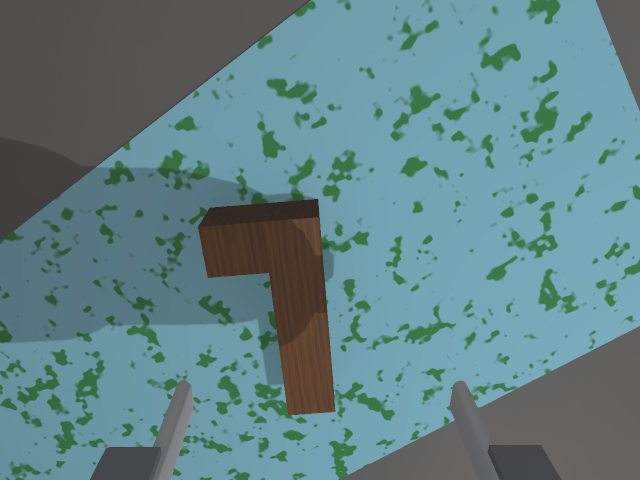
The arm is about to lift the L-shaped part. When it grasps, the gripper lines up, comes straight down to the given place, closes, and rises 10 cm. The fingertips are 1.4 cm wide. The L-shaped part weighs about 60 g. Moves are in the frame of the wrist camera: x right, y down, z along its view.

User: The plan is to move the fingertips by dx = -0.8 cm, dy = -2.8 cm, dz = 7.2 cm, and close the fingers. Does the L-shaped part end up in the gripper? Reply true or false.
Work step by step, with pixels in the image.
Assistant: Open fingertips: (216, 290) and (394, 291)
Their height above the table: 1.7 cm
Way in: clear.
The fingers overlap it by 1.0 cm from their tips.
They meet a corner or a slope.
That's too steep for friction to hold.
Answer: false

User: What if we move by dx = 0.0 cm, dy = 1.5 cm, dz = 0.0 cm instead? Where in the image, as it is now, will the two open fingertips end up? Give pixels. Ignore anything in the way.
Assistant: (192, 440) and (451, 439)

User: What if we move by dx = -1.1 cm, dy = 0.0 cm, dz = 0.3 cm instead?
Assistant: (162, 393) and (416, 392)
